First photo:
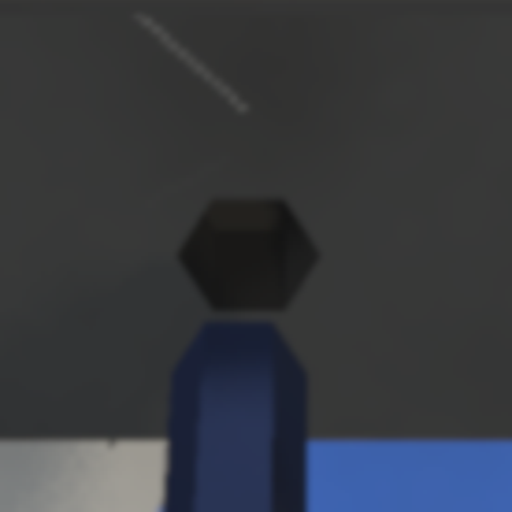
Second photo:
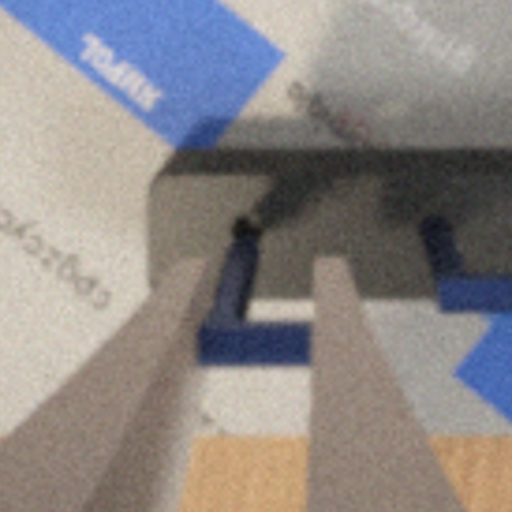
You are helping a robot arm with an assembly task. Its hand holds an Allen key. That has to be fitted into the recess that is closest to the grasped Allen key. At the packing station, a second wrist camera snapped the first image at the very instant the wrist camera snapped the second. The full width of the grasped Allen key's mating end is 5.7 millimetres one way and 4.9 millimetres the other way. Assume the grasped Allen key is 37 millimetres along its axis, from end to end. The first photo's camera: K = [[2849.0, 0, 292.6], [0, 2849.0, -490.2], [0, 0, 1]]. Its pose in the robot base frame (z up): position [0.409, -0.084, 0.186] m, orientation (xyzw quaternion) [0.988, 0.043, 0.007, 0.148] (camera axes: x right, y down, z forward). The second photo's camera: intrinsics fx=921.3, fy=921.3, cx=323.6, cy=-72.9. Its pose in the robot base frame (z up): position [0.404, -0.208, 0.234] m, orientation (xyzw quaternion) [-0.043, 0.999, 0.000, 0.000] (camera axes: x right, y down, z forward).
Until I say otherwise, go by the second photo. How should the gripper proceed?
It's lined up and straight, so guide it straight in.
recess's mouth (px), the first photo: [248, 255]
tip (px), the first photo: [239, 368]
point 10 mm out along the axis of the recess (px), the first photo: [245, 385]
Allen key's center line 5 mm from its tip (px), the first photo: [237, 440]
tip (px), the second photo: [244, 250]
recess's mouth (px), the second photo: [247, 231]
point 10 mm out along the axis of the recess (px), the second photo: [242, 251]
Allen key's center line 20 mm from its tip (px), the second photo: [232, 299]
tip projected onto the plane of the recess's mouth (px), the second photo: [248, 232]
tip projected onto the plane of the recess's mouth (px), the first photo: [242, 251]
